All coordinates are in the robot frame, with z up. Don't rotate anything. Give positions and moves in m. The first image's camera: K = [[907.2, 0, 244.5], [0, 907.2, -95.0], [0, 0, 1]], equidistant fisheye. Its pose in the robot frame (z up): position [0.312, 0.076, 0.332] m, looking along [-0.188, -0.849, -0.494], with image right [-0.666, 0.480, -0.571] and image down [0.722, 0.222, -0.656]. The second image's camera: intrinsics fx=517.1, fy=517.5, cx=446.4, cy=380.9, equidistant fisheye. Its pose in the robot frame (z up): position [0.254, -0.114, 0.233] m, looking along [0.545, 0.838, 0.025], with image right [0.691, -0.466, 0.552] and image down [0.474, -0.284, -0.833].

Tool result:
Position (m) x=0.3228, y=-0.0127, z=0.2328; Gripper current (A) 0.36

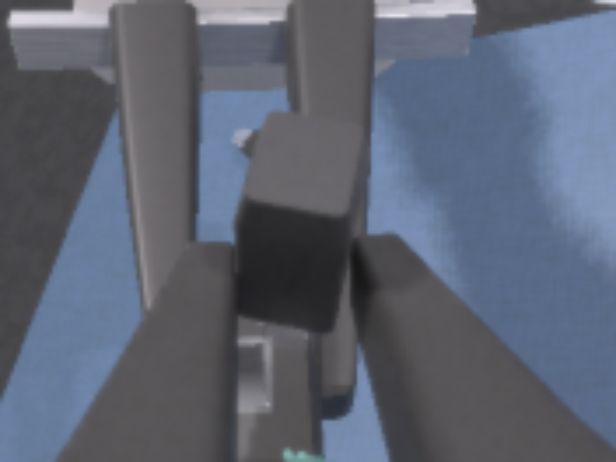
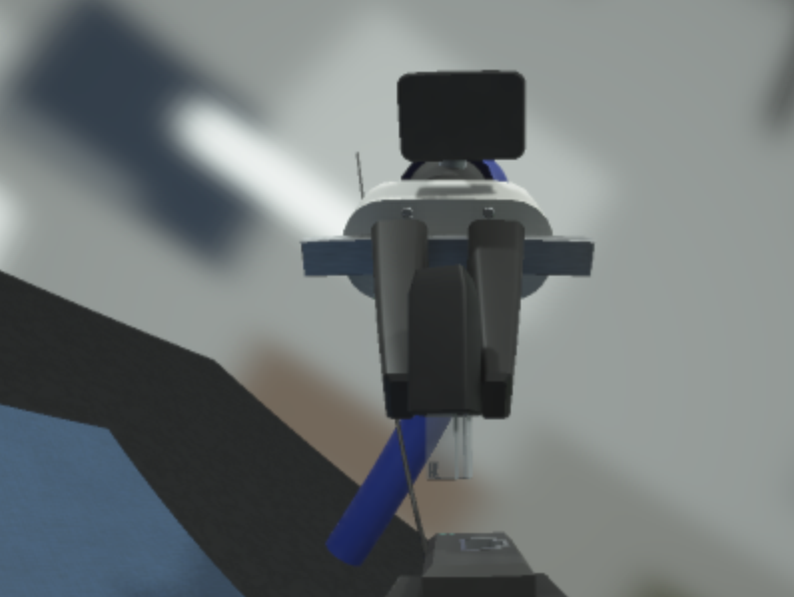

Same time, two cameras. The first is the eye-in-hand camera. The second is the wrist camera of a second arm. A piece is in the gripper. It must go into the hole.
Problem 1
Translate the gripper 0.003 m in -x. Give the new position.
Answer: x=0.3198, y=-0.0127, z=0.2328
